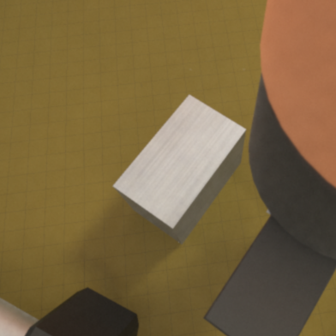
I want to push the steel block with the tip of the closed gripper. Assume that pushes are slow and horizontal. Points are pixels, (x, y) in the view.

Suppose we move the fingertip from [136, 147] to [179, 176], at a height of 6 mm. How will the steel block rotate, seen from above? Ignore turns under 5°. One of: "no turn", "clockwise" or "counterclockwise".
no turn
